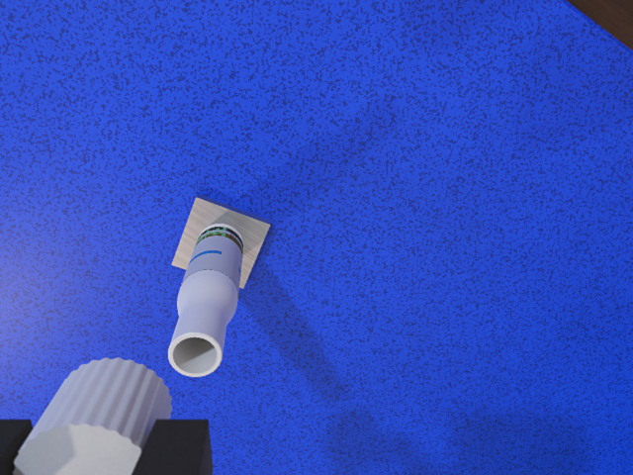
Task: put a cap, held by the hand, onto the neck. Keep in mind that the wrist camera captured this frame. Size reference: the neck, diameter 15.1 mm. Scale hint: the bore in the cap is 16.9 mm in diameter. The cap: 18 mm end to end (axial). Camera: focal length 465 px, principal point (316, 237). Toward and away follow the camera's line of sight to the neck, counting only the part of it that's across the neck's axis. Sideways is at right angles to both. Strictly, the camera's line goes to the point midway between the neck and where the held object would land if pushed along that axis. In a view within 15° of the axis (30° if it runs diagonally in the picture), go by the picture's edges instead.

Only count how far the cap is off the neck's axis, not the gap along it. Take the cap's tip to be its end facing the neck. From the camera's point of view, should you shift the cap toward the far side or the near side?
The far side
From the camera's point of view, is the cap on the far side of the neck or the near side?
The near side
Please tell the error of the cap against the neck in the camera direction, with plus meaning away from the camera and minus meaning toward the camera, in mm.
-8.2 mm
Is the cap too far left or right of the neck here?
left
